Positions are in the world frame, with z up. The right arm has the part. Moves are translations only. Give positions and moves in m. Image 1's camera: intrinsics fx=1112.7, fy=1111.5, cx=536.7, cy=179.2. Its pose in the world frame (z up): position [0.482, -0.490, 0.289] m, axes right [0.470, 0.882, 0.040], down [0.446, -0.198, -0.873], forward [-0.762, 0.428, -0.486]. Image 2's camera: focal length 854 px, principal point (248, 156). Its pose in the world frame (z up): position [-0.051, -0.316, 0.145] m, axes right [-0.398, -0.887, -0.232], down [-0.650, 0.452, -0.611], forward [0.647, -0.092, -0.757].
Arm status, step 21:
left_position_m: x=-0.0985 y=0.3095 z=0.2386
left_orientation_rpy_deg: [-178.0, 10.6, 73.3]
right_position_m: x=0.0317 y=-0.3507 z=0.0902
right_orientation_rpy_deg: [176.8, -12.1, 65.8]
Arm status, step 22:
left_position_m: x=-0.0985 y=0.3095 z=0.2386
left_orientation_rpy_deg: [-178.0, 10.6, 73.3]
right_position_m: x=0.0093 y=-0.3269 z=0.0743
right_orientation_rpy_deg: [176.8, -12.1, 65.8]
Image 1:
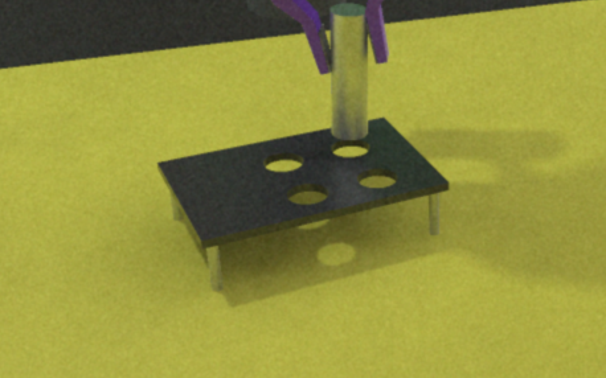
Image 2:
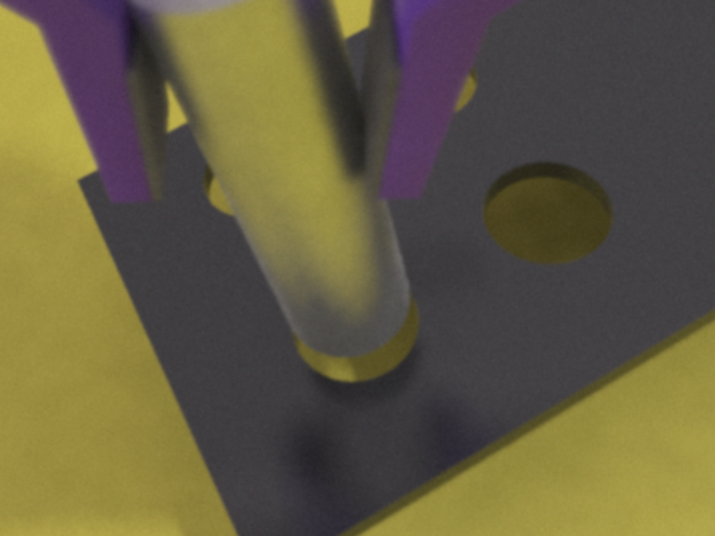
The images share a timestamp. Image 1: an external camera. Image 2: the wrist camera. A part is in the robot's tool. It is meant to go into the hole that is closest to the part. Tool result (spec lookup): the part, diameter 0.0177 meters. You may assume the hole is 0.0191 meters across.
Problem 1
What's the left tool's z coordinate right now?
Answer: 0.2386
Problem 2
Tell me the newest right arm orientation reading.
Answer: [176.8, -12.1, 65.8]
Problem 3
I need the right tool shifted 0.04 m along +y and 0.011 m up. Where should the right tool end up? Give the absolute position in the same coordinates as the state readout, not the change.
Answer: x=0.0093 y=-0.2869 z=0.0853
